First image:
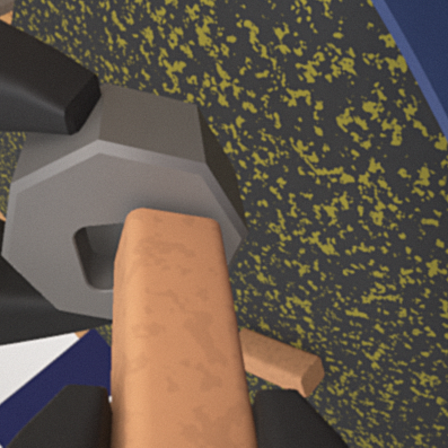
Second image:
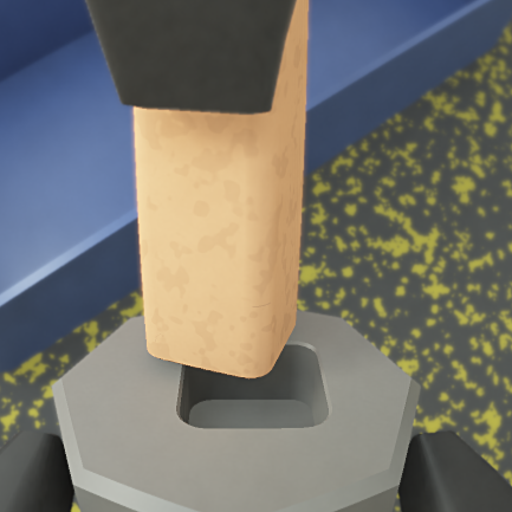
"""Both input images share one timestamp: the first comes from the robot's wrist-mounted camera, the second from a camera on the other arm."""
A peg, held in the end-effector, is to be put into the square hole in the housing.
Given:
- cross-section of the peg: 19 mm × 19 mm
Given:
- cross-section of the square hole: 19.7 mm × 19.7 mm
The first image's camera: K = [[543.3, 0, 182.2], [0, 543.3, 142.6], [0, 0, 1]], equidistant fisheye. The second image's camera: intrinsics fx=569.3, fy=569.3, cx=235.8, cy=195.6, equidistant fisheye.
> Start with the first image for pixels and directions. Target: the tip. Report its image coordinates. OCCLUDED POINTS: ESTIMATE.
[166, 246]
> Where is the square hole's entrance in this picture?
[126, 258]
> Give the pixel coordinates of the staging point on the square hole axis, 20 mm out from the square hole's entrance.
[124, 334]
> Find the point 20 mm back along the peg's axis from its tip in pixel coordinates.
[171, 324]
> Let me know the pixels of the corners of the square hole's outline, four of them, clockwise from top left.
[70, 229], [167, 219], [177, 285], [90, 292]
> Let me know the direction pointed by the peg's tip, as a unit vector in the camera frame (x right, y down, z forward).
[-0.07, -0.56, 0.83]
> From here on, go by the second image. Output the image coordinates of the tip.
[224, 337]
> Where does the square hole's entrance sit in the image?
[253, 380]
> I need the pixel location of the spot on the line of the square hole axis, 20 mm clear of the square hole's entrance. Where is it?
[255, 251]
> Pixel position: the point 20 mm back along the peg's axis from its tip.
[223, 213]
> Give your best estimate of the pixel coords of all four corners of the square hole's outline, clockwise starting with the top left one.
[188, 342], [314, 341], [332, 424], [176, 425]
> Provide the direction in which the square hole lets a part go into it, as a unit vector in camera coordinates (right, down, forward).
[0.00, 0.95, 0.32]
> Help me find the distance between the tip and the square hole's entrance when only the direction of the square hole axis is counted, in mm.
2
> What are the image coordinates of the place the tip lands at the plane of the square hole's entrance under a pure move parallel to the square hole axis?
[224, 346]
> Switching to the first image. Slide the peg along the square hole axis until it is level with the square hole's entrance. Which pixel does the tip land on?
[165, 240]
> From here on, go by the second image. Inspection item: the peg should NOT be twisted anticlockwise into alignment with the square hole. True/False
False
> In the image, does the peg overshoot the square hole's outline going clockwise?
Yes.
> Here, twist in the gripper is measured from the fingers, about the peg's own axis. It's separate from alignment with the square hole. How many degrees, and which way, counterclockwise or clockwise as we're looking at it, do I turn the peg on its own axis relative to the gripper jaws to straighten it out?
14 degrees counterclockwise
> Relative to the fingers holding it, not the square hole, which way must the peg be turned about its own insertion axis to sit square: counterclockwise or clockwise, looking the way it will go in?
Counterclockwise
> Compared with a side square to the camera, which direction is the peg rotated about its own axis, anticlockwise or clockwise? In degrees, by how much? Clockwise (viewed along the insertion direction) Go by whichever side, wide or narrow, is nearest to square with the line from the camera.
21 deg clockwise
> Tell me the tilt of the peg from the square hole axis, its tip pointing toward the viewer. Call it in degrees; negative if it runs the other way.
+1
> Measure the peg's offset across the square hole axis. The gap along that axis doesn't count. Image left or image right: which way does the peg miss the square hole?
Image left
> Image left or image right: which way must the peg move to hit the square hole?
Image right
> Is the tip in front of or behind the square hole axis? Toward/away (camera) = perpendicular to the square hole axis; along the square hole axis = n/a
Behind
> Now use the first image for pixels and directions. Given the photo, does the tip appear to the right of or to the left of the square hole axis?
Right
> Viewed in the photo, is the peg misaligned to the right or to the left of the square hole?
Right
